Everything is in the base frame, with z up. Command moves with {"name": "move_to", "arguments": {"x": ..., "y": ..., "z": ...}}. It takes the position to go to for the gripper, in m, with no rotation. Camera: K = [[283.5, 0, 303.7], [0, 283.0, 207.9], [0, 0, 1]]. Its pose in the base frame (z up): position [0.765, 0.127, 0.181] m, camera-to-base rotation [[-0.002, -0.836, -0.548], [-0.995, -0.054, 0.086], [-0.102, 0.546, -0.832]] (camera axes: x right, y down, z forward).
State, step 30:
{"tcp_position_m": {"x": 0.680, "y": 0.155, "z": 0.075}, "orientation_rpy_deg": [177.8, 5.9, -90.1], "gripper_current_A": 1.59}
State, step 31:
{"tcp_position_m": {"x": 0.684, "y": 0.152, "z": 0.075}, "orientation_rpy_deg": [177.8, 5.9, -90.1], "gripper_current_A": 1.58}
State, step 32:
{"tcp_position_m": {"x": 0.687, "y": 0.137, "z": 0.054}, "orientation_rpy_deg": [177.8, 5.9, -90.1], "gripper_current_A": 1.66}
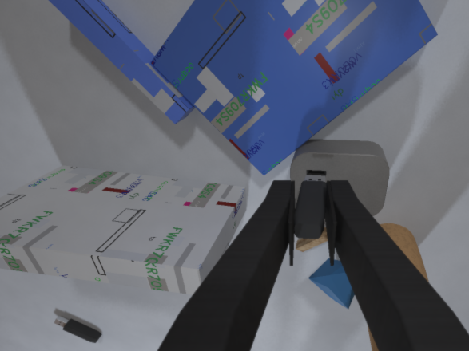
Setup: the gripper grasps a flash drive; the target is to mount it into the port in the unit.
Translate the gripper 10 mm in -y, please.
{"name": "move_to", "arguments": {"x": 0.687, "y": 0.127, "z": 0.054}}

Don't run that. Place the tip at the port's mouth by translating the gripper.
{"name": "move_to", "arguments": {"x": 0.687, "y": 0.137, "z": 0.047}}

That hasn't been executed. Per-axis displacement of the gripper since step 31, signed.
{"x": 0.003, "y": -0.015, "z": -0.021}
